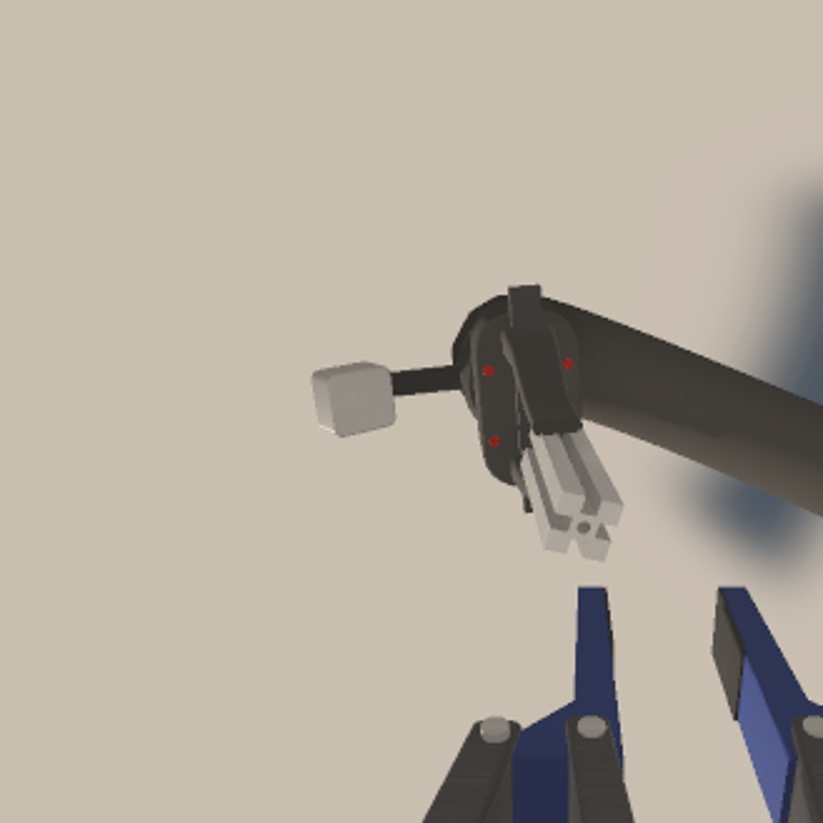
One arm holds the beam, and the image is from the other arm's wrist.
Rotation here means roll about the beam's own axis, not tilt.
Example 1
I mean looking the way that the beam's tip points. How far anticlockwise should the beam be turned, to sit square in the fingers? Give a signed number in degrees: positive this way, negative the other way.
-20
